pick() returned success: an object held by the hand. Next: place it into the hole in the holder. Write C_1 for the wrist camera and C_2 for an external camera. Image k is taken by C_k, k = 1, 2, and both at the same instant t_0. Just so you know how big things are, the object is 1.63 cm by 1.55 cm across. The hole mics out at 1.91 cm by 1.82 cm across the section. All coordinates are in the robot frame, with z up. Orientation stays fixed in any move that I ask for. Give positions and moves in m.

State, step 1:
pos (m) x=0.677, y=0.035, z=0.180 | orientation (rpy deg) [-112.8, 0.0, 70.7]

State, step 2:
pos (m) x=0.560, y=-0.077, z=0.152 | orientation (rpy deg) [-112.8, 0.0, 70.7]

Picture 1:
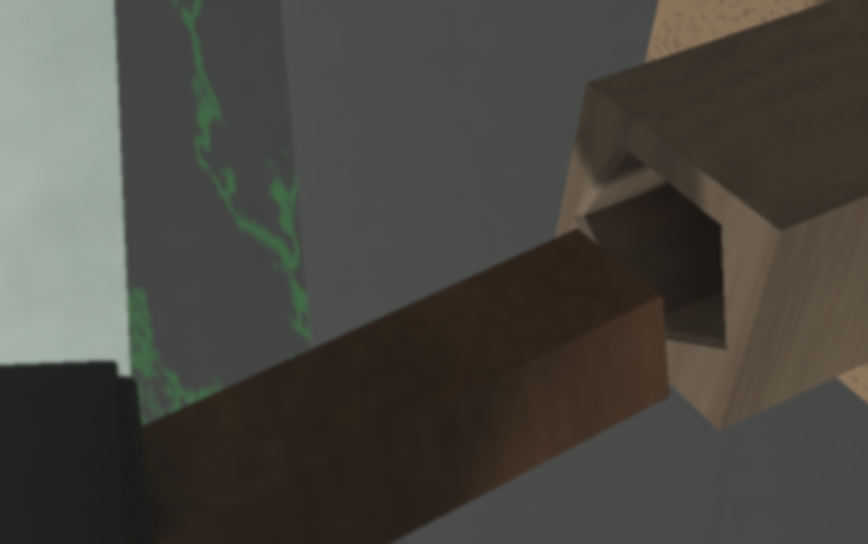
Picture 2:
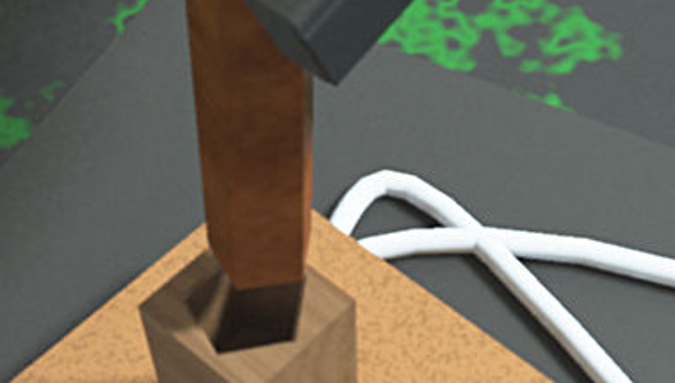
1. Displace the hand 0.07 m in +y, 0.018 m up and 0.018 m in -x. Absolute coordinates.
x=0.542, y=-0.007, z=0.170
